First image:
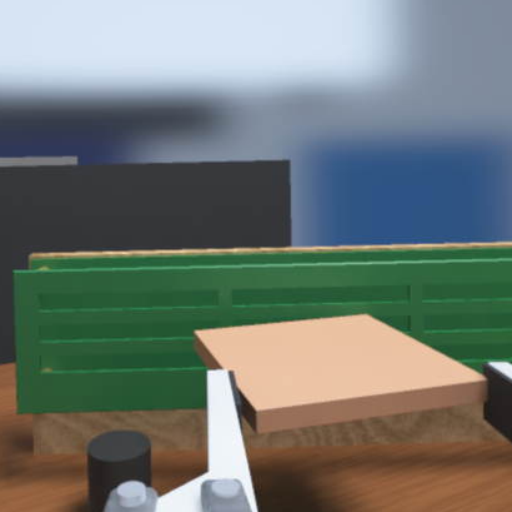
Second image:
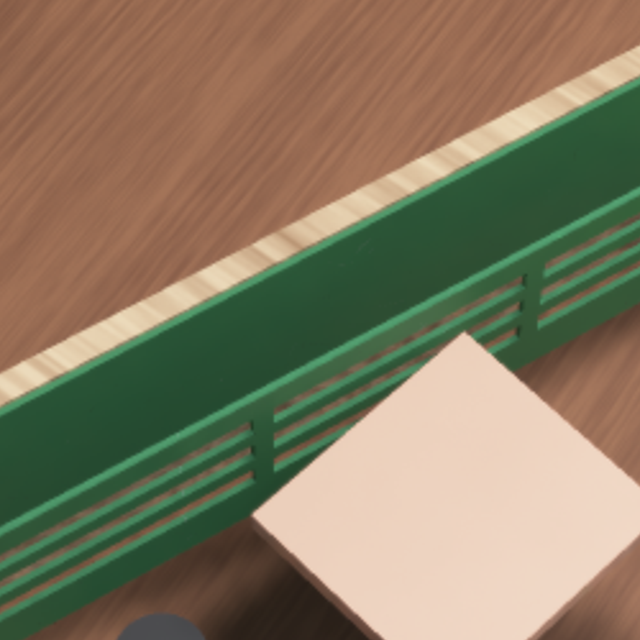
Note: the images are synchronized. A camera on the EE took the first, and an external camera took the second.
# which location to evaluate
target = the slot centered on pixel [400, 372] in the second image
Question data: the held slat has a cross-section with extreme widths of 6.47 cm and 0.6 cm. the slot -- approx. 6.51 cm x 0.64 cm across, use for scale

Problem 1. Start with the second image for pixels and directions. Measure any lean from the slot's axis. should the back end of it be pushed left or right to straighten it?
left
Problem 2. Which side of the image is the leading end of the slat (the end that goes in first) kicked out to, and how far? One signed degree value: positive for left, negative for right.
12°
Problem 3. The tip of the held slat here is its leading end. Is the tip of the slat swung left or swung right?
It's swung left.
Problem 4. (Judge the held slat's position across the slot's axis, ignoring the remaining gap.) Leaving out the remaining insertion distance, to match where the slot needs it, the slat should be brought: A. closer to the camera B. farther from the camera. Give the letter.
B
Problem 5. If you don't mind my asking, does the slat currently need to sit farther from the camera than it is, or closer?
farther
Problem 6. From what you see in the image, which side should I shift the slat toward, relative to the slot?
The right
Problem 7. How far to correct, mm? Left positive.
-14.3 mm
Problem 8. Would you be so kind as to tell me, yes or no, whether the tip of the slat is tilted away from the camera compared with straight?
No
